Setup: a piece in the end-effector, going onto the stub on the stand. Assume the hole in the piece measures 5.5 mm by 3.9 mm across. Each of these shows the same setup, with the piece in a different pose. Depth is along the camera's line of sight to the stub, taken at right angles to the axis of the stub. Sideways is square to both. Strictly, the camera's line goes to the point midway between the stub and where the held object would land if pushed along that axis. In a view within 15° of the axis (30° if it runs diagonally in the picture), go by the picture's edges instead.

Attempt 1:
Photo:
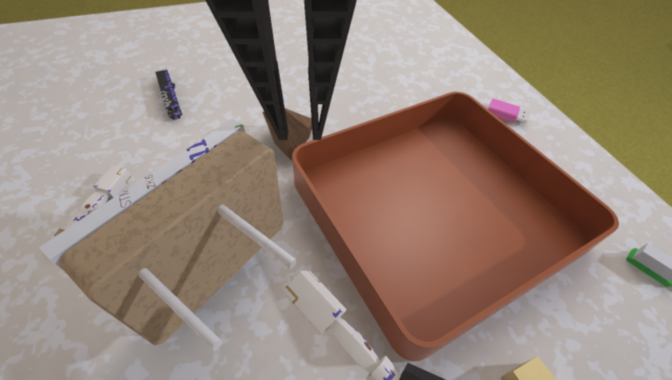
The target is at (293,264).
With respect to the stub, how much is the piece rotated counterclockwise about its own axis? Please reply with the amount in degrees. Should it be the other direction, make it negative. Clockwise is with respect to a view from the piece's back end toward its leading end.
28

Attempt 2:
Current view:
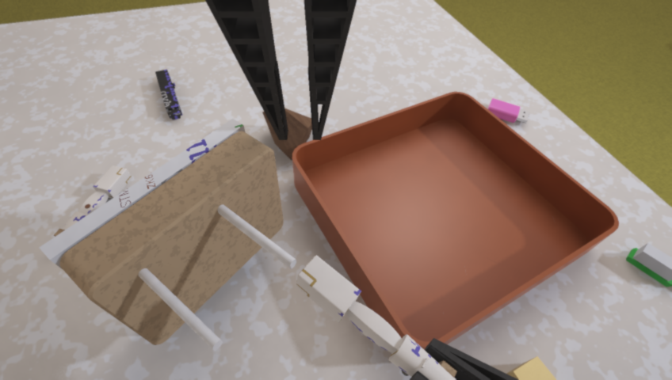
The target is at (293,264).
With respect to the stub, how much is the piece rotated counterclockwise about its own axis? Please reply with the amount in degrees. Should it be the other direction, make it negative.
-1

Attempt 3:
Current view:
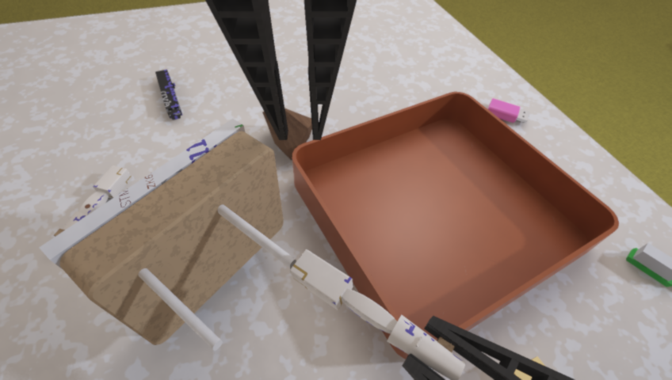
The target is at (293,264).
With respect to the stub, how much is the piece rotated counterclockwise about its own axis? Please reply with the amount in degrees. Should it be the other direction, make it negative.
10

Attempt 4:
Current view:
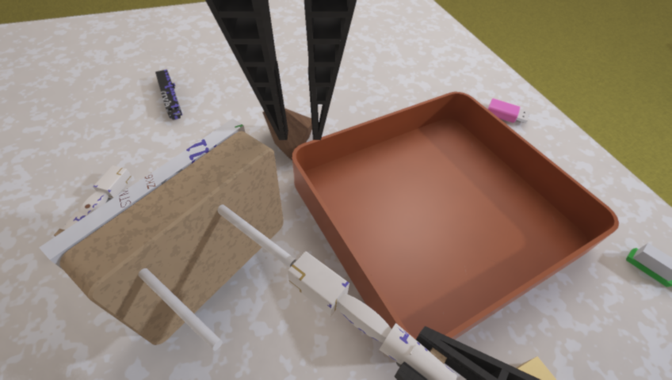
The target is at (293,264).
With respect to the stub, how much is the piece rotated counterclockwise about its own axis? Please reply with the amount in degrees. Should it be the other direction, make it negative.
0

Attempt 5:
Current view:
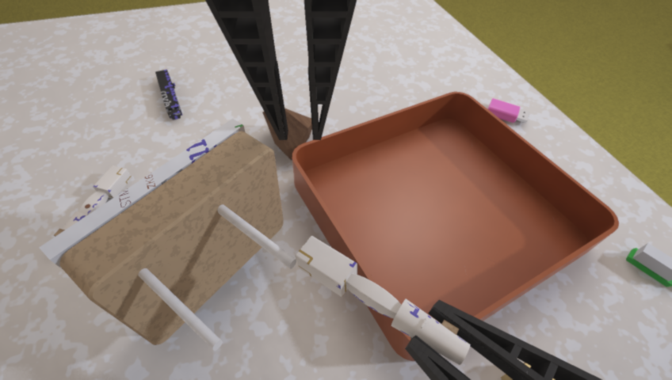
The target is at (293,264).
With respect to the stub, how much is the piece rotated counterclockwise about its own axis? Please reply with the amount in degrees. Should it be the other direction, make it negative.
5

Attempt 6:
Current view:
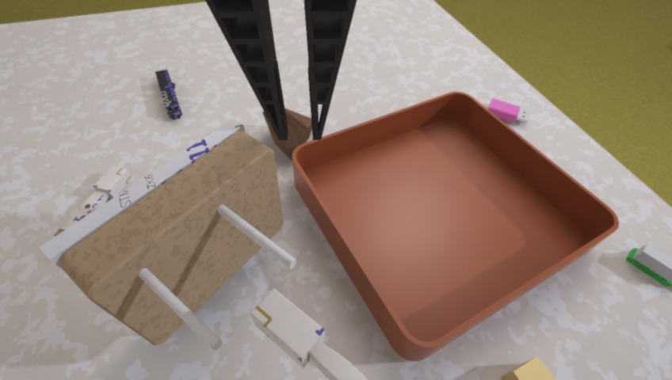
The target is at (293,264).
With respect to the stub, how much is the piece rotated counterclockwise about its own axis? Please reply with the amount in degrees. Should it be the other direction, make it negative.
0

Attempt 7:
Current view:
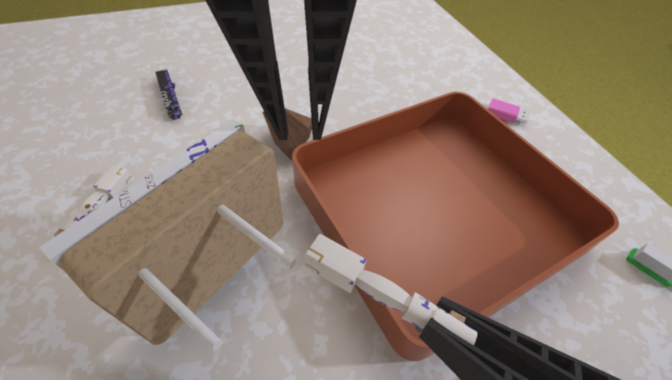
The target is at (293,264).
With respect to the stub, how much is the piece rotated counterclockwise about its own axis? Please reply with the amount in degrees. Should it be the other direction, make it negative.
1

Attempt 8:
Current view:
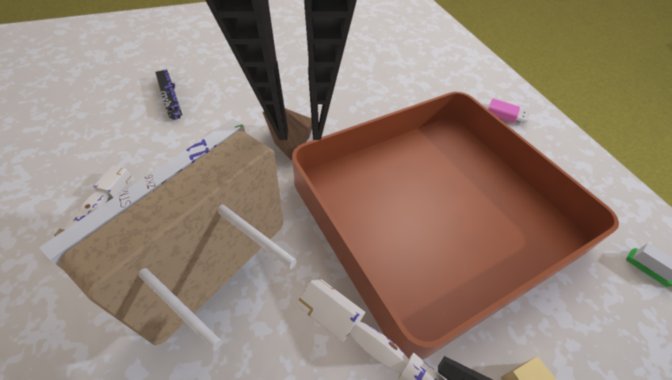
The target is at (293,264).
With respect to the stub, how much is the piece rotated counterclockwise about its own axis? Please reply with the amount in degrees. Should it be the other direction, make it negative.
32
